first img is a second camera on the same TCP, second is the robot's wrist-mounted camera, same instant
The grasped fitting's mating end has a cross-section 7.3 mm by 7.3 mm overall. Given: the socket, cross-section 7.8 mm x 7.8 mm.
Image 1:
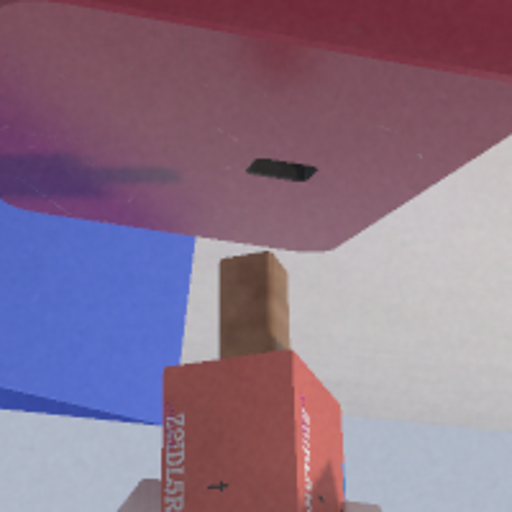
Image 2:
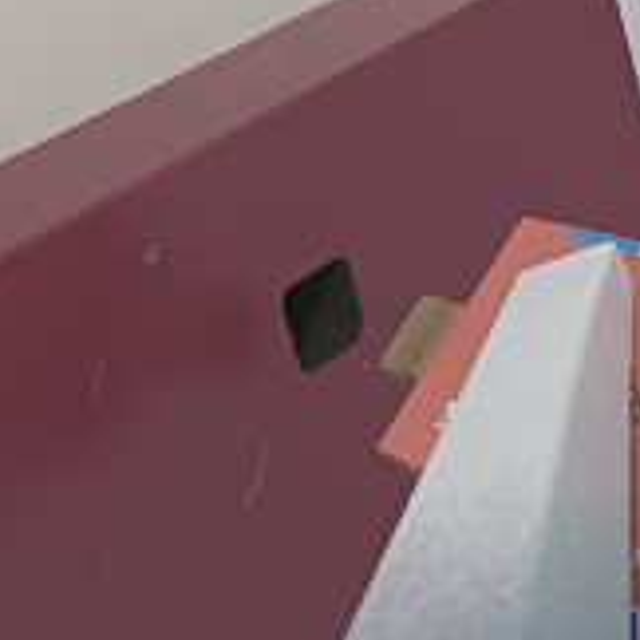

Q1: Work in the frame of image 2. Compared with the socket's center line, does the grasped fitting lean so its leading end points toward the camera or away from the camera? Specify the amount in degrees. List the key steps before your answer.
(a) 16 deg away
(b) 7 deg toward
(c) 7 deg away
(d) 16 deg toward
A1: Leading end at [429, 350]
10 mm back along its center line: [483, 369]
If it were straight, that would be at [511, 360]
The difference has a component of 22.9 px toward the camera
At about 8.42 px/mm, that's 22.9 / 8.42 = 2.7 mm
Its rear end leans asin(2.7 / 10) = 16° that way, so its leading end points away from the camera
So: a
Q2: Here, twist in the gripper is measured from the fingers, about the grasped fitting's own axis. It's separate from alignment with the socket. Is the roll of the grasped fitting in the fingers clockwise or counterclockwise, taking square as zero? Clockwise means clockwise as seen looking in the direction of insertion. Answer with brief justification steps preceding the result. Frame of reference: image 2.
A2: Across its leading end, its midline runs from [405, 387] to [453, 313]
Square in the fingers, that would run from [396, 377] to [461, 323]
So it's rolled about 20° counterclockwise
So: Counterclockwise
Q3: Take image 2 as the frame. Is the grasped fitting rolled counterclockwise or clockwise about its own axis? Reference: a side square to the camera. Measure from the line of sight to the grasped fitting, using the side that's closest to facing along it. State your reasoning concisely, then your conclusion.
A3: Across its leading end, its midline runs from [405, 387] to [453, 313]
Square to the camera, that would run from [414, 392] to [444, 308]
So it's rolled about 15° clockwise
So: Clockwise
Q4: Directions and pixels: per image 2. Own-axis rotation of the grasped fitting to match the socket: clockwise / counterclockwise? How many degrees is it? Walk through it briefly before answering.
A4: Across its leading end, its midline runs from [405, 387] to [453, 313]
Matched to the socket, that would run from [393, 370] to [465, 330]
So it's rolled about 32° counterclockwise
So: Clockwise, 32 deg
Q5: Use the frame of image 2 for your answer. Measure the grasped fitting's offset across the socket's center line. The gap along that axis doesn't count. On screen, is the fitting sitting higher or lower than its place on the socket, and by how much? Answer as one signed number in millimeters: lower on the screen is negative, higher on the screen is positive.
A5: -1.9 mm
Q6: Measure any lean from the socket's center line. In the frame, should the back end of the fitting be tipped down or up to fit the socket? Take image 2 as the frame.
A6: up
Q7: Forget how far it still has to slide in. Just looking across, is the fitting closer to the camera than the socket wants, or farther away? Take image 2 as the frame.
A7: farther away
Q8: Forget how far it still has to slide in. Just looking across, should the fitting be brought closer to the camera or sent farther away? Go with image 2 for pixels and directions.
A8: closer
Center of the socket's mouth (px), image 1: [281, 170]
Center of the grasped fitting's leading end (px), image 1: [253, 266]
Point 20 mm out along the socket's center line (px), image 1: [264, 322]
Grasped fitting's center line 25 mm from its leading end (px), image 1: [257, 458]
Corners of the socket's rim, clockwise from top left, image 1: [258, 157], [318, 167], [303, 182], [245, 173]
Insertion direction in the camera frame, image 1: [0.12, -0.97, 0.19]
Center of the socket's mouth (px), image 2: [324, 314]
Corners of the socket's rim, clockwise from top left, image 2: [281, 294], [344, 254], [367, 333], [304, 376]
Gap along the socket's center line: 13.0 mm
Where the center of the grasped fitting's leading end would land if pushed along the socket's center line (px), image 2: [331, 337]
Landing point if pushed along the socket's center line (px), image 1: [264, 167]
